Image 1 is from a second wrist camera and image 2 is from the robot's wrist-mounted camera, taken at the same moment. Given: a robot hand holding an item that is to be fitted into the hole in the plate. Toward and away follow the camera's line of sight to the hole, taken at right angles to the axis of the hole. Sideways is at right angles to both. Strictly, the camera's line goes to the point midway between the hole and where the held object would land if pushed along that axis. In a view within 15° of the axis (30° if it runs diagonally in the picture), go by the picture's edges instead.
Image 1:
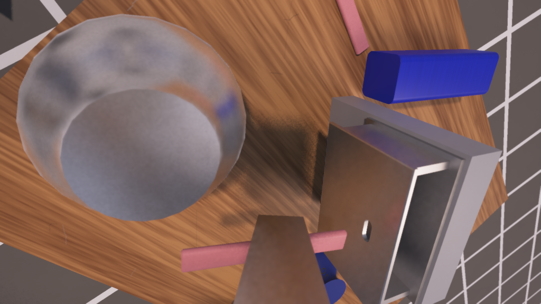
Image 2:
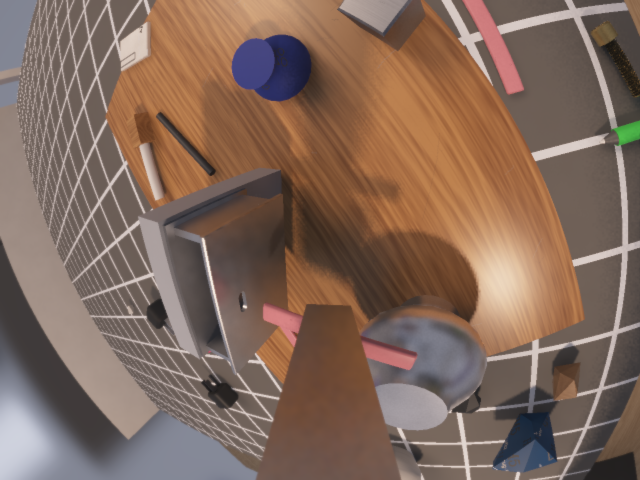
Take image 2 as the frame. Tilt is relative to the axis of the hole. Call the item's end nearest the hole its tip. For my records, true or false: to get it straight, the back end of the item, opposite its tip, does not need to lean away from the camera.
True
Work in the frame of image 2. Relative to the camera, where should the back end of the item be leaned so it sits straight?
Toward the camera
